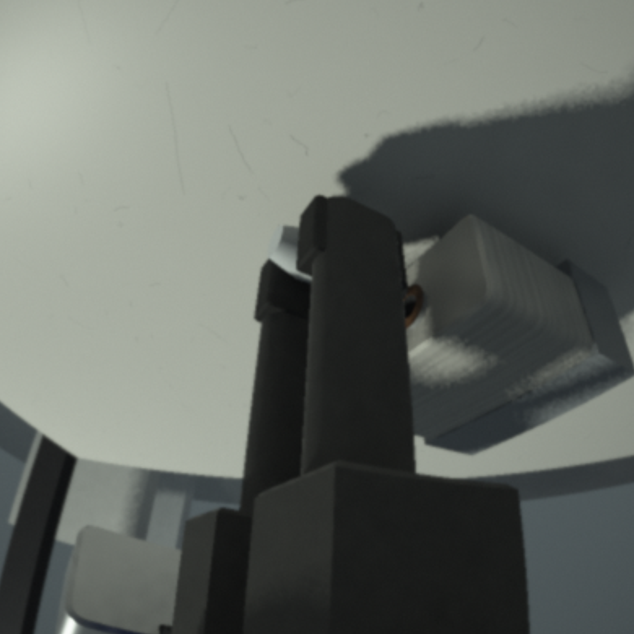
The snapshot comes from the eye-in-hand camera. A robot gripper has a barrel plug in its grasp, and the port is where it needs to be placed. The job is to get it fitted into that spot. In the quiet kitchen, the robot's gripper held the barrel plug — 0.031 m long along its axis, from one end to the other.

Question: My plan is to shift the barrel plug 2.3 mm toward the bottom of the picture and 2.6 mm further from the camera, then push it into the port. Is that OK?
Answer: No. That move goes the wrong way. Shift the barrel plug 2.3 mm toward the bottom of the picture and 2.6 mm nearer to the camera. Then guide it straight in.
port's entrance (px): (407, 307)
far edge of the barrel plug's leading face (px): (398, 291)
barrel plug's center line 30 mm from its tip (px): (281, 243)
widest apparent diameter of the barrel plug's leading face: 17 px
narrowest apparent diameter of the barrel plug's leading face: 9 px
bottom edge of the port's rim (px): (402, 319)
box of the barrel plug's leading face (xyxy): [397, 285, 408, 301]
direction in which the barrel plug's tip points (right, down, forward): [0.88, 0.35, 0.33]
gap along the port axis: 1.1 mm
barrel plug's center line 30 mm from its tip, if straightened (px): (282, 239)
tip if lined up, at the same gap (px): (403, 305)
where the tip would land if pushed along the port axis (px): (406, 295)
